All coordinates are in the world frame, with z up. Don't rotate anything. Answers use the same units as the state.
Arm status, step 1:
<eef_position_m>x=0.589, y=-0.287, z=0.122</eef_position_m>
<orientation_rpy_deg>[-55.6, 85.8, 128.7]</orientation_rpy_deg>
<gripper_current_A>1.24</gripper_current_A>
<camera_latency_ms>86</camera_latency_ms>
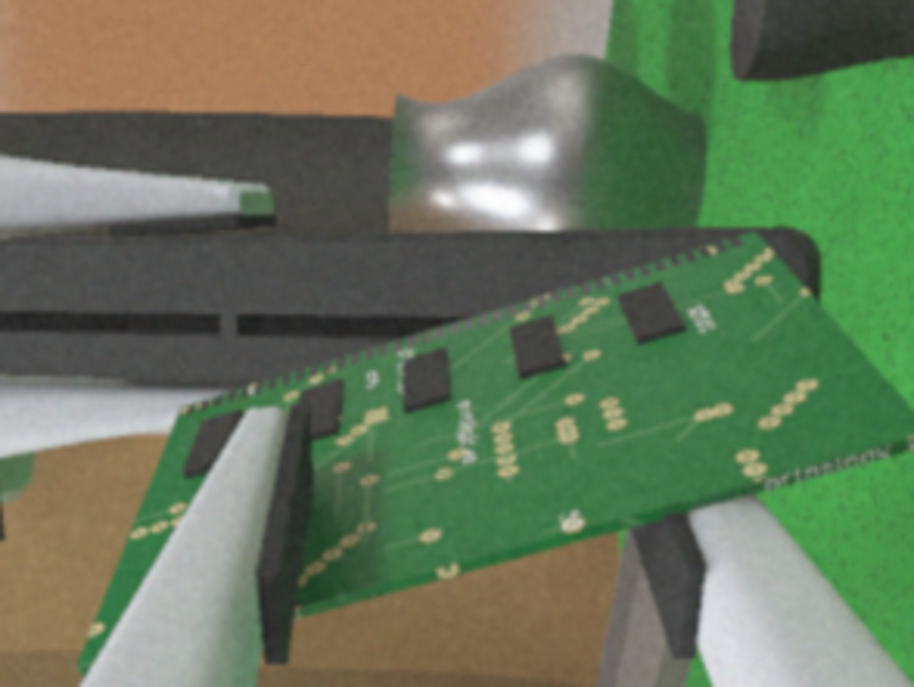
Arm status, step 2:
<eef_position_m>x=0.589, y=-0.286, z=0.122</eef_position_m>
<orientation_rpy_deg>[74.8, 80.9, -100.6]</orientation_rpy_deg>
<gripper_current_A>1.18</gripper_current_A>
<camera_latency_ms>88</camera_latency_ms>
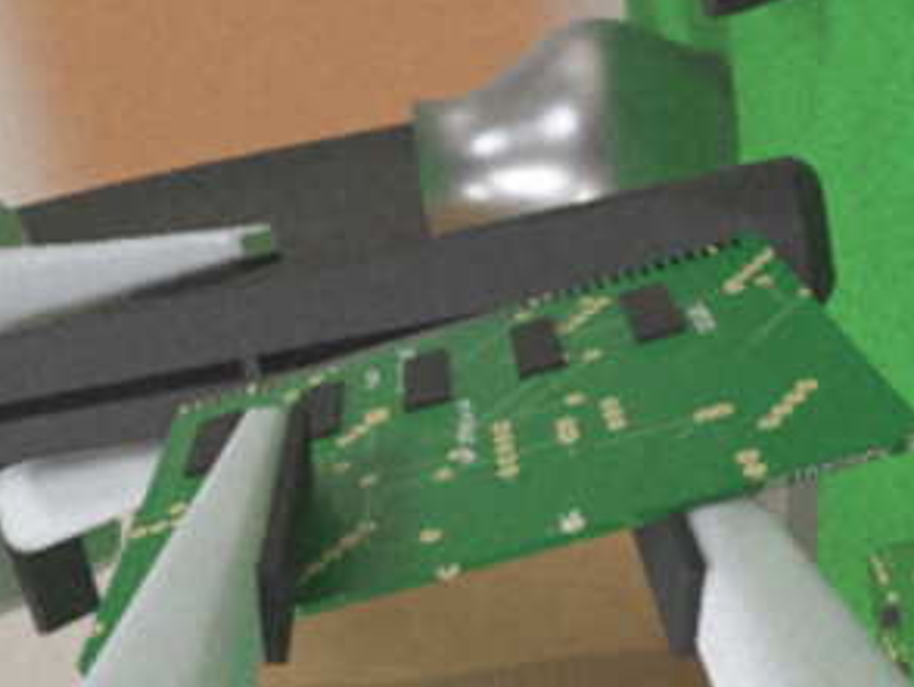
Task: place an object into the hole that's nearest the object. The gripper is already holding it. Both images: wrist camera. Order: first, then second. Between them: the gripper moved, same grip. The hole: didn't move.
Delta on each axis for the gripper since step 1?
x=0.000, y=0.001, z=0.000
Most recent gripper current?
1.18 A
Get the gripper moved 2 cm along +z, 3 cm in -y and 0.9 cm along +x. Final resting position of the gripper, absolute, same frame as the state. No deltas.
x=0.598, y=-0.316, z=0.142
